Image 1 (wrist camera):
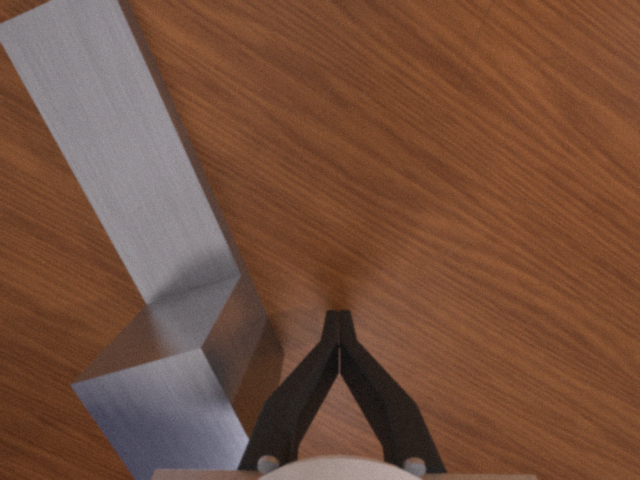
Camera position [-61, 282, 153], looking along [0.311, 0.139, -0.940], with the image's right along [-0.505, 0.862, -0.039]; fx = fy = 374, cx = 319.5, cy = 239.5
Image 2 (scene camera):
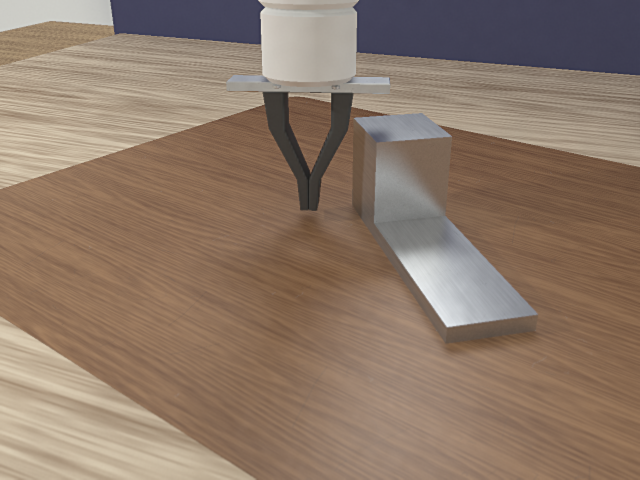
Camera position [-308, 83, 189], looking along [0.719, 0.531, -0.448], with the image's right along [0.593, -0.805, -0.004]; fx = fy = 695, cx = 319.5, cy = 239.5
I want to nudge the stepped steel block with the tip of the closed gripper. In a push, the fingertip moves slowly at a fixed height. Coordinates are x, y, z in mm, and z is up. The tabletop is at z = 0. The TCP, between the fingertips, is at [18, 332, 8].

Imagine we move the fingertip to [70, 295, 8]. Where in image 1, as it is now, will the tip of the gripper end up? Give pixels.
[215, 371]

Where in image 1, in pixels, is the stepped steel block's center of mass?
[183, 312]

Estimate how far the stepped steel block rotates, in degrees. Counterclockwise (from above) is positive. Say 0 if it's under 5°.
-38

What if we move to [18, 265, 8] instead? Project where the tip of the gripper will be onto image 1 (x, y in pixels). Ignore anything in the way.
[203, 256]

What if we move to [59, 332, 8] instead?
[295, 388]
